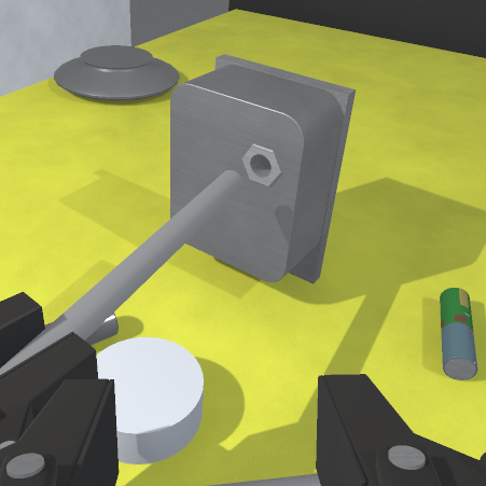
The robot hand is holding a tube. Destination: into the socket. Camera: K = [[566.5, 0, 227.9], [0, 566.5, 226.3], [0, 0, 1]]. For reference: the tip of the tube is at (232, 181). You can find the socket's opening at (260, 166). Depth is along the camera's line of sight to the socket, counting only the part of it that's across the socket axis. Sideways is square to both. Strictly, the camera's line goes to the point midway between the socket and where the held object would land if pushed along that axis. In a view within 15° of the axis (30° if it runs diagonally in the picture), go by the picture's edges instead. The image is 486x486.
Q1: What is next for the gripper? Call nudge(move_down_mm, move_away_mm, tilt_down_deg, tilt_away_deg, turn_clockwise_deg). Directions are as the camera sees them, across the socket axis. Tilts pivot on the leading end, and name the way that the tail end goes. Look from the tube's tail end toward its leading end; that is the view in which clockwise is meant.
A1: nudge(1.4, 1.5, -6, 4, 0)
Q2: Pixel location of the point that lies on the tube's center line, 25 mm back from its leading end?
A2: (200, 210)
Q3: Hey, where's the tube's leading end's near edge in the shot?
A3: (240, 175)
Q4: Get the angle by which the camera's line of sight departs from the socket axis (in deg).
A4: 39
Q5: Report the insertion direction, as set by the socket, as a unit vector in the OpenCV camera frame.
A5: [0.57, -0.43, 0.70]
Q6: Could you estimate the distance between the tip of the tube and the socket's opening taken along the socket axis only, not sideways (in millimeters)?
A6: 21.8
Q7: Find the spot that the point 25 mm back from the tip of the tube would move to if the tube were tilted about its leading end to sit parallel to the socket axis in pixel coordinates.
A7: (193, 206)
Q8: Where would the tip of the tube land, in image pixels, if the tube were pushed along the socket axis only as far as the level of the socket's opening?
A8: (261, 161)
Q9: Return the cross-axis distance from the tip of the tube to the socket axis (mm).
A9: 2.1
